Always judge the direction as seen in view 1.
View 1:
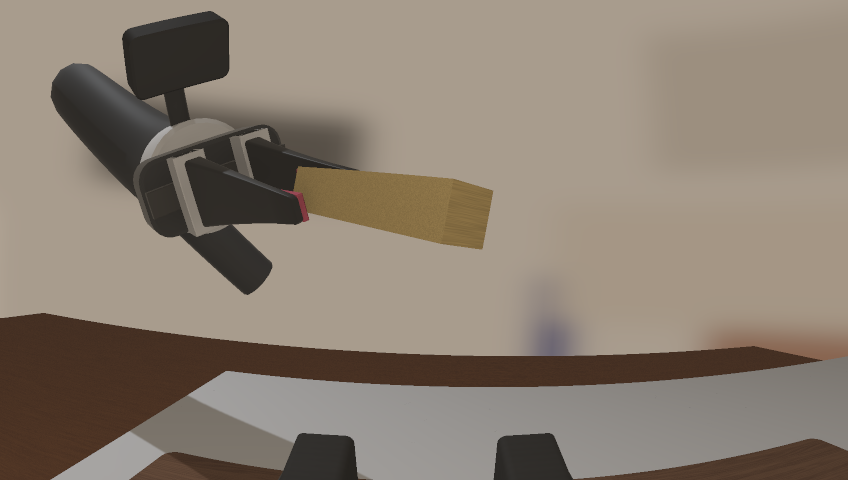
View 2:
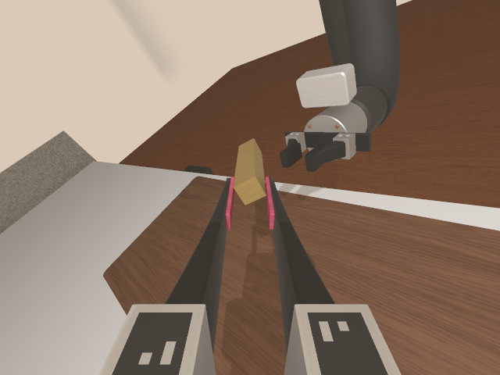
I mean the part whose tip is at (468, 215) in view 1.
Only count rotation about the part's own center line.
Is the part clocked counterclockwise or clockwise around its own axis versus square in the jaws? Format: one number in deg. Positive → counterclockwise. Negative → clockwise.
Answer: -28
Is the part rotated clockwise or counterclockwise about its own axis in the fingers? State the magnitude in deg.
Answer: Clockwise, 28 degrees
